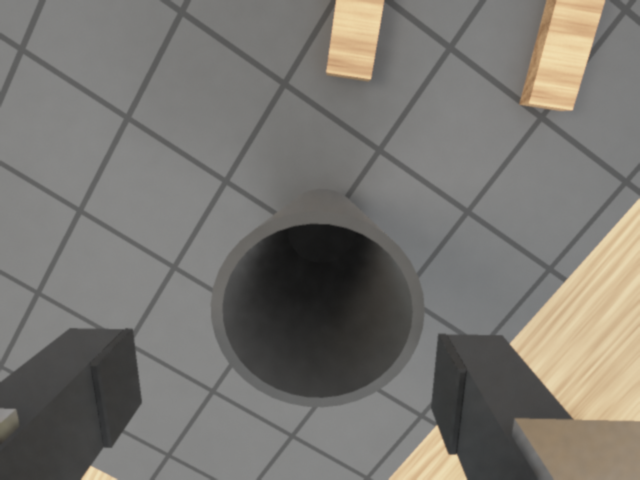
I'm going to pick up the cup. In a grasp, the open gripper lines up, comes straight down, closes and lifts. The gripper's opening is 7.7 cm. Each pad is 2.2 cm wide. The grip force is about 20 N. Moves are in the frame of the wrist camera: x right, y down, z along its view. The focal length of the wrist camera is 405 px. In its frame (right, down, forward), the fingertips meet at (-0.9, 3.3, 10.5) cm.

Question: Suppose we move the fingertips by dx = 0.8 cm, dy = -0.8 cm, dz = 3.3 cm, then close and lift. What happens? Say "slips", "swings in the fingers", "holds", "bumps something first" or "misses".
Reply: holds
